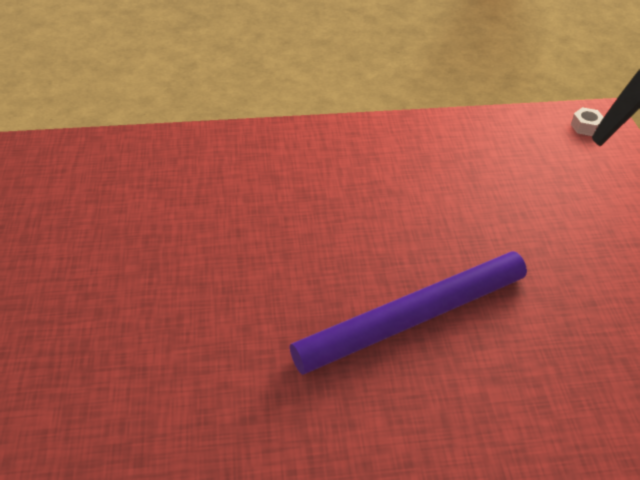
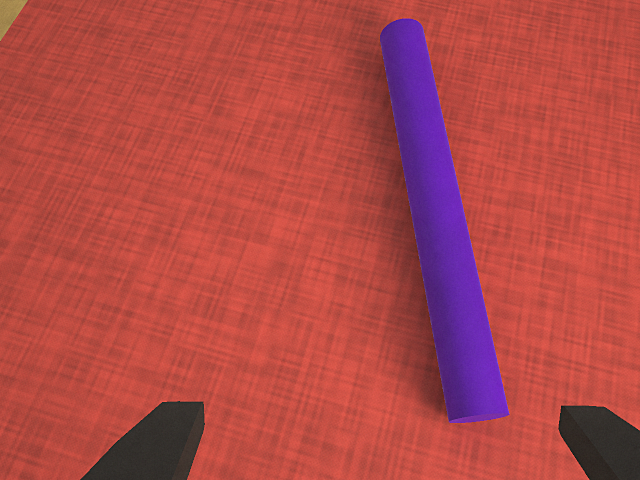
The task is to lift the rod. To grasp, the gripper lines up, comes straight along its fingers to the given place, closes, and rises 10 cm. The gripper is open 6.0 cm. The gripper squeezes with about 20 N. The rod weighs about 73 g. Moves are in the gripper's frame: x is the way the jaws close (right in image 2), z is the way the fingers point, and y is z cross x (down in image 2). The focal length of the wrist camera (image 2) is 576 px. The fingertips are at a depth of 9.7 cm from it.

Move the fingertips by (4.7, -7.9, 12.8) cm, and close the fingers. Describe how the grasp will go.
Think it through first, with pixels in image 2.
Open fingertips: (403, 7) and (577, 8)
Their height above the table: 9.4 cm
Way in: clear.
Between the pads: nothing. They close 9.1 cm short of it.
Answer: The fingers miss it, and close on air.
